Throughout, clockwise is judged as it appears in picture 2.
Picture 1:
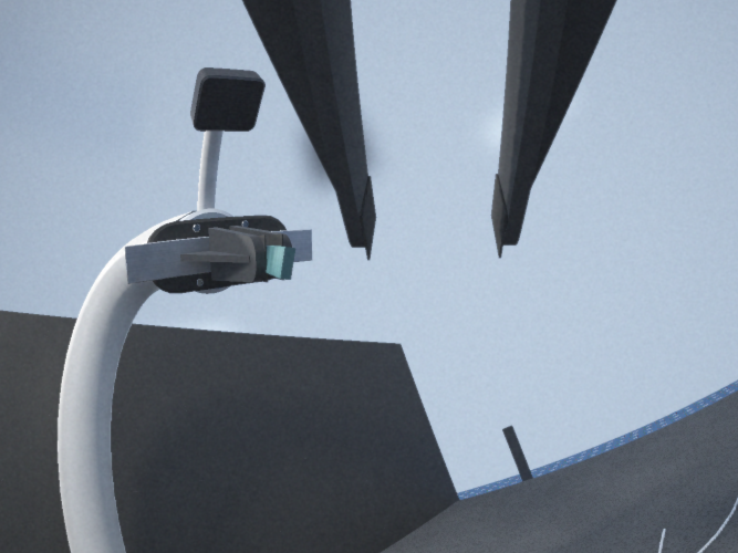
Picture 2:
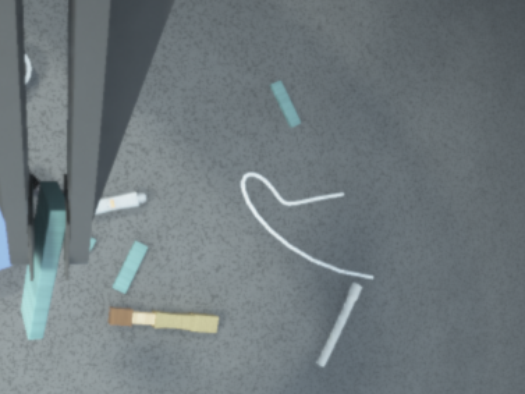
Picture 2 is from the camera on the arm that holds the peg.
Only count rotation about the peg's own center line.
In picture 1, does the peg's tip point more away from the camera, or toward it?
Toward

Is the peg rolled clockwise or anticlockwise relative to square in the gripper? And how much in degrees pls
Anticlockwise, 12 deg

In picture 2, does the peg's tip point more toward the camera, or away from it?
Away
